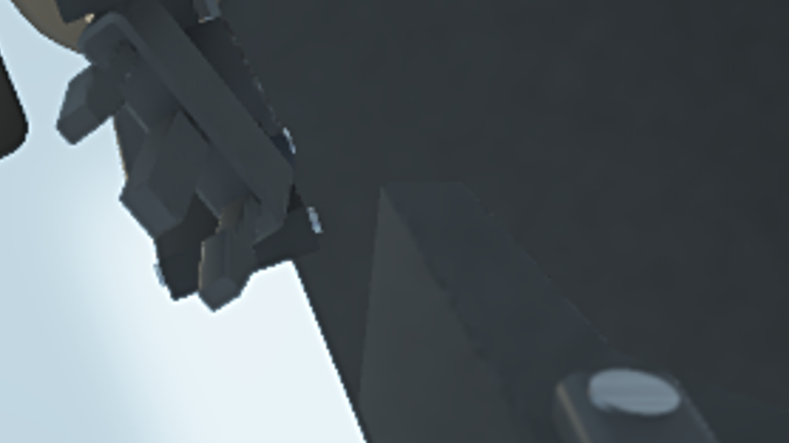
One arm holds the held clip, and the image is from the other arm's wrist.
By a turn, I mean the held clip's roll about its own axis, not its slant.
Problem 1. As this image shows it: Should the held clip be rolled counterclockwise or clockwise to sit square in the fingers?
Clockwise
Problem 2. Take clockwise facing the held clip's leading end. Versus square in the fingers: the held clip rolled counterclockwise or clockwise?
Counterclockwise
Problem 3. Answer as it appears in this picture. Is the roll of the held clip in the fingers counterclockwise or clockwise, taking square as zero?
Counterclockwise
